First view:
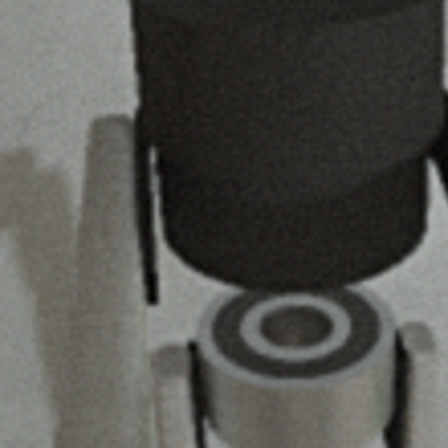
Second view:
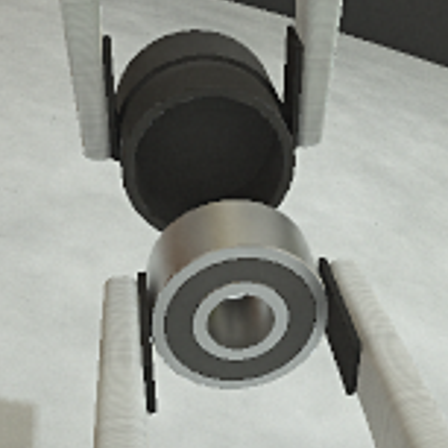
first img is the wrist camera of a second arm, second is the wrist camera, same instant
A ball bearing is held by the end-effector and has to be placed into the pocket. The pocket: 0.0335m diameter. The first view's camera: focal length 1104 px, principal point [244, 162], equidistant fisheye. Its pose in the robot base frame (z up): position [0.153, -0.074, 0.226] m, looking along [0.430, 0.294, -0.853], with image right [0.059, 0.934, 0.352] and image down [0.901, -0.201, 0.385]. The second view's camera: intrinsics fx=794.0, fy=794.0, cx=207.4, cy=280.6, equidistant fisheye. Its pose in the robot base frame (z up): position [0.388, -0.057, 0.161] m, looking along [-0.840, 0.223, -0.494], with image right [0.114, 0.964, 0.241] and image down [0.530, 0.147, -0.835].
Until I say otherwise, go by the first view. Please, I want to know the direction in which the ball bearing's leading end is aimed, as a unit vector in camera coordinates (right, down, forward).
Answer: [-0.04, -0.88, -0.46]
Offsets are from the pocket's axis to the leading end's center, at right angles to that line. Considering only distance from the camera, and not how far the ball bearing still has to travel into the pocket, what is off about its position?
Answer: It is too far from the camera
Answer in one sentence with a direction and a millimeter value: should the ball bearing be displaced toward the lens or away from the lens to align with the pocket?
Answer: It should be displaced 10.1 mm toward the lens.
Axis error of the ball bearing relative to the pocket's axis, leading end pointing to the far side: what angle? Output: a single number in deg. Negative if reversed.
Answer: 0
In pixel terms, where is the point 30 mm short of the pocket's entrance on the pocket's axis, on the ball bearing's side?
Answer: [298, 380]
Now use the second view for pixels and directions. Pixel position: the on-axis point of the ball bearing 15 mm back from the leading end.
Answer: [240, 318]
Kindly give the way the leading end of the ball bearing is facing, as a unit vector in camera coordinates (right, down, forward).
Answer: [-0.10, -0.56, 0.82]
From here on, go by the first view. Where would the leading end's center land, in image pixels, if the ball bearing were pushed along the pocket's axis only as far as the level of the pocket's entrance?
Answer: [292, 185]
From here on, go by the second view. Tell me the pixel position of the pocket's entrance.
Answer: [209, 168]
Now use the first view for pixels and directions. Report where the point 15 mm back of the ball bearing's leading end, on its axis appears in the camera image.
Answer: [297, 395]
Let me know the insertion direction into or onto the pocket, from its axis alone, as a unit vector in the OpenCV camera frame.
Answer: [-0.04, -0.88, -0.46]
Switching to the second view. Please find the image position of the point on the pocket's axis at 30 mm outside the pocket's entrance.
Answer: [226, 239]
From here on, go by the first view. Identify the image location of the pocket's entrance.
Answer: [294, 219]
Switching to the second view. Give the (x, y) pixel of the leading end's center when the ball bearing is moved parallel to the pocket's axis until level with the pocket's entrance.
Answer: [214, 208]
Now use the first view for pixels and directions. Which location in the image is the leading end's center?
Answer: [296, 326]
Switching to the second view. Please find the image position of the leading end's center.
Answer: [229, 273]
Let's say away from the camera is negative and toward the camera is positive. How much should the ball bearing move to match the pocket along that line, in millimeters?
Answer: +10.1 mm
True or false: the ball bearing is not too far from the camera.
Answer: False
